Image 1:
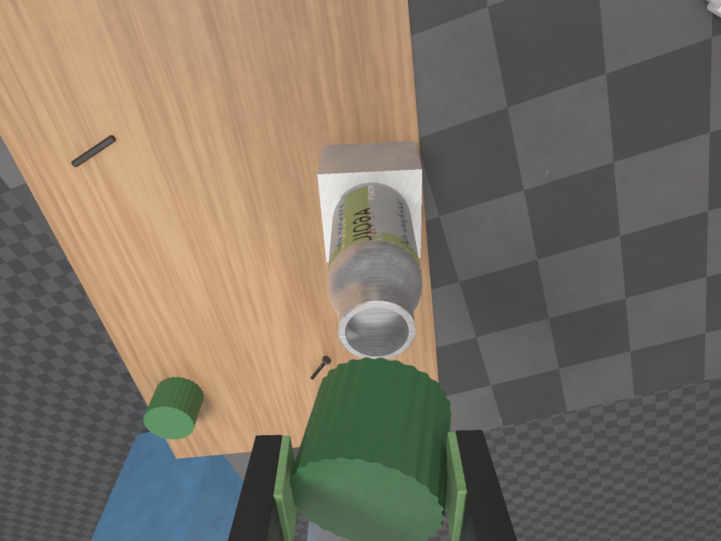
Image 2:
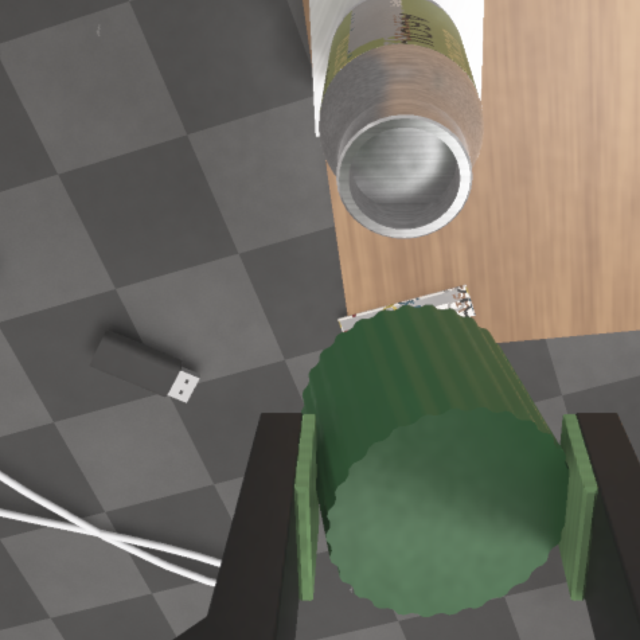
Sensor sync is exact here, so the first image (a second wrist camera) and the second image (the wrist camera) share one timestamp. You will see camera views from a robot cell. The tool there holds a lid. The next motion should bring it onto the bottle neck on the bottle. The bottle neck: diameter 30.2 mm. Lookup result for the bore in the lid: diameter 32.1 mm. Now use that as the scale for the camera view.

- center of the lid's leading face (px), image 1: (383, 404)
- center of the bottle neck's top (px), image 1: (376, 332)
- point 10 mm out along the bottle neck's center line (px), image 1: (377, 350)
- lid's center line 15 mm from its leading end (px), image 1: (374, 450)
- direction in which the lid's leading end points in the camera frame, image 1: [0.19, -0.59, 0.78]
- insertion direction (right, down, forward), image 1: [0.00, -0.55, 0.83]
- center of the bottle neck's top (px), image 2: (404, 179)
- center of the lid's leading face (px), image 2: (407, 398)
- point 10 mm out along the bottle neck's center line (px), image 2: (405, 199)
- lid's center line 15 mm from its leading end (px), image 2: (428, 452)
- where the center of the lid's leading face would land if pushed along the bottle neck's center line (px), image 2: (400, 253)
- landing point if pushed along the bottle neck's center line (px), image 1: (377, 293)

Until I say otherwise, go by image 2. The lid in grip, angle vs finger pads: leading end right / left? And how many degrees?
11° left

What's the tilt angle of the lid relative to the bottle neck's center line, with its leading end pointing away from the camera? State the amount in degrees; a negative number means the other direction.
2

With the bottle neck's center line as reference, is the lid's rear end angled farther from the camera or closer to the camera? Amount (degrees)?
2° closer

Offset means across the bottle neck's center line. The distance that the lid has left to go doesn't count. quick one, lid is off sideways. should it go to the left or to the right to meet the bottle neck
to the right

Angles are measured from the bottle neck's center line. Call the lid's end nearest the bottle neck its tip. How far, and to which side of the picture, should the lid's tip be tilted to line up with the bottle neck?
11° to the right

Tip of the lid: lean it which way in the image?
Right

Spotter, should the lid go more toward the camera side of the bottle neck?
Yes

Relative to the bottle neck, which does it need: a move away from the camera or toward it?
toward

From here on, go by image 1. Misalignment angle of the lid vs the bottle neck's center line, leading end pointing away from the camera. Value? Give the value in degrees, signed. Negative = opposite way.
-3

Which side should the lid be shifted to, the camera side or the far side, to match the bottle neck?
The far side, 18.6 mm.
